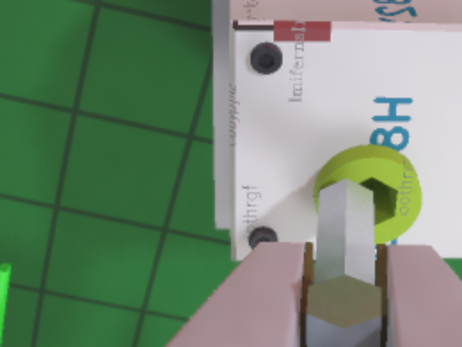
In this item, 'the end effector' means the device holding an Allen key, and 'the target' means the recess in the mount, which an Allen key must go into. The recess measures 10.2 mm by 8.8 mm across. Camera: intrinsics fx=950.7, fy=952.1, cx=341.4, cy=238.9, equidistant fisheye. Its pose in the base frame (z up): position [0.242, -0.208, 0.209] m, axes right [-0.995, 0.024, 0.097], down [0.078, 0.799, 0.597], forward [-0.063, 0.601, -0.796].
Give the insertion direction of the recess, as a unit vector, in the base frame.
[0.00, 0.00, -1.00]
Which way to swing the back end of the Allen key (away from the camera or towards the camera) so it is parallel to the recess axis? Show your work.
Tip at [346, 202]
30 mm back along its center line: [343, 329]
If it were straight, that would be at [369, 330]
The difference has a component of 4.7 px towards the camera
At about 5.57 px/mm, that's 4.7 / 5.57 = 0.8 mm
Its back end leans asin(0.8 / 30) = 2° that way, so its tip points away from the camera
=> away
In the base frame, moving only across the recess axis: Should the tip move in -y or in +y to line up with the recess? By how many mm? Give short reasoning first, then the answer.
Move right ≈ 3.6 mm, along [-0.99, -0.14, 0.00]
Move away from the camera ≈ 2.9 mm, along [-0.14, 0.99, 0.00]
y: 3.6 × -0.14 + 2.9 × 0.99 = 2.4 mm
=> 2.4 mm +y
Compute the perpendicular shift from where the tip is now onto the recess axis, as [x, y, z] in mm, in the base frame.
[-4.0, 2.4, 0.0]
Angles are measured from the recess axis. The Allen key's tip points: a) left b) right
b
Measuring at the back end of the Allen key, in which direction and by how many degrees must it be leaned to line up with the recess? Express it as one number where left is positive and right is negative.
-6°
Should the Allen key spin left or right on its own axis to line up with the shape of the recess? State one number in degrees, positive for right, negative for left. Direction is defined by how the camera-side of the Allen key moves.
+3
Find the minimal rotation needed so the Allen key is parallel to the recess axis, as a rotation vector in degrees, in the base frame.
[-1, -6, 0]
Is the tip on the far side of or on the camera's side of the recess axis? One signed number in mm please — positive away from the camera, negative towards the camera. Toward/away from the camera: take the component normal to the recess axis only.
-2.9
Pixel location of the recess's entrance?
[369, 203]
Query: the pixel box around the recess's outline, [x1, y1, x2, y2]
[341, 178, 397, 227]
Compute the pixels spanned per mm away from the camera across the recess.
5.1
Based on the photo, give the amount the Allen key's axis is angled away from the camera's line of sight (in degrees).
34
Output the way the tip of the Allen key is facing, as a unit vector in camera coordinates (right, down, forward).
[0.01, -0.59, 0.81]
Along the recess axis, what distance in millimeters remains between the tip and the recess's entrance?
2.5 mm
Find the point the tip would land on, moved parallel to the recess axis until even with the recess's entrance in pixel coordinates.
[344, 193]
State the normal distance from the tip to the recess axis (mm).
4.6
